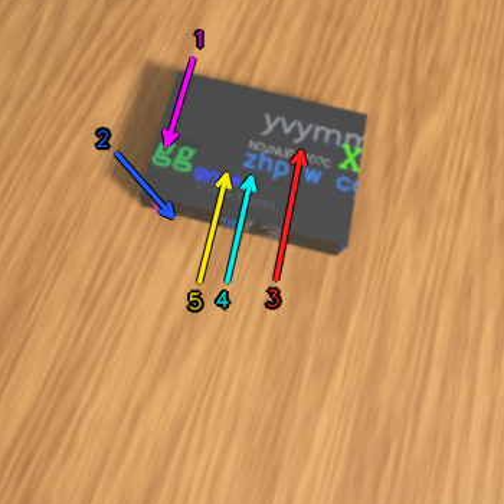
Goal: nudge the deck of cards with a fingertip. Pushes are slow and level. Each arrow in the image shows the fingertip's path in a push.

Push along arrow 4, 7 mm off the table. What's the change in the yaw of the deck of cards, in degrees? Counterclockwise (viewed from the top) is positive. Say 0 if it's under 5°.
0

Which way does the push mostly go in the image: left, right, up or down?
up

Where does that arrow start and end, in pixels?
From (227, 281) to (251, 177)
